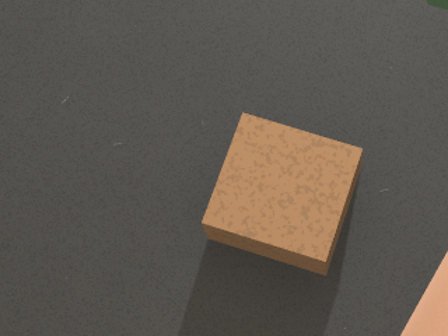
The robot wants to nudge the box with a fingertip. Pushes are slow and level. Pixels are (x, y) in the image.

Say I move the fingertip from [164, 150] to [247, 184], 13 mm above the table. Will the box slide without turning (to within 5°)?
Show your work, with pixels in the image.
In the image, it goes mostly right.
The center of mass is at [284, 194].
The push's line passes through the center of mass.
Pushing right, through the center of mass, slides it with almost no turn.
Answer: Yes
